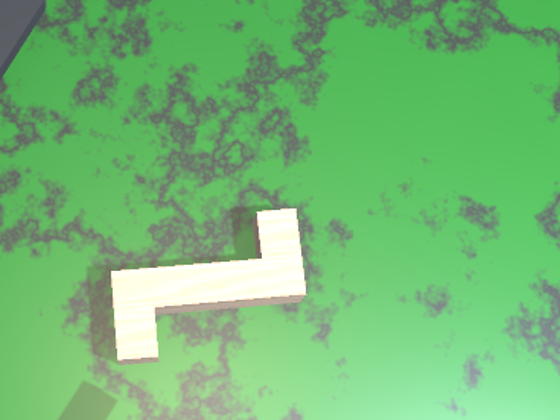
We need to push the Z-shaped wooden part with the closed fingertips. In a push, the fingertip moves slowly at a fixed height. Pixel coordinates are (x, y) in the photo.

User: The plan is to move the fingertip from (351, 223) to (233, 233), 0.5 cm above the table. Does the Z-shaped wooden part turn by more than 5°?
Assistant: Yes.
